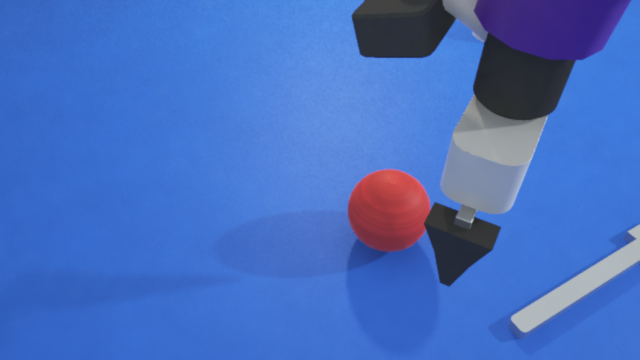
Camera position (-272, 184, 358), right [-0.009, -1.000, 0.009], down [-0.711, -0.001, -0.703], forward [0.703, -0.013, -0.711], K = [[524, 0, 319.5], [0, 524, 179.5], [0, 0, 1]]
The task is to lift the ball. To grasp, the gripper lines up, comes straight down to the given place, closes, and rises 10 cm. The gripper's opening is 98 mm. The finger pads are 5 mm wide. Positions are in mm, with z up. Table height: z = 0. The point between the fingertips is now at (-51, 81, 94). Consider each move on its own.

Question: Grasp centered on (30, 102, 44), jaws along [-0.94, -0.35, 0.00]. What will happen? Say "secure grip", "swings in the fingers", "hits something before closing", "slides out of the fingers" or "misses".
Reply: slides out of the fingers

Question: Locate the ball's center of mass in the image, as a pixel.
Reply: (388, 210)

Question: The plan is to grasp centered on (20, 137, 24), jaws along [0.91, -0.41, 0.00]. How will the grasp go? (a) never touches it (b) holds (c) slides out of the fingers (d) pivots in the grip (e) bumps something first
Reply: b

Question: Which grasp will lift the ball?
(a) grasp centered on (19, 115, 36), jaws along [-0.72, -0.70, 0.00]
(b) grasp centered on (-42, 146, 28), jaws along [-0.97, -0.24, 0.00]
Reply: (a)

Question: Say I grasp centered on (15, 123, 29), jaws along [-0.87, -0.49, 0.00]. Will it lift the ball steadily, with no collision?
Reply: Yes

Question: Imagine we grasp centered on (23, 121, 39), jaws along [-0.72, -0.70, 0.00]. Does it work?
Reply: Yes
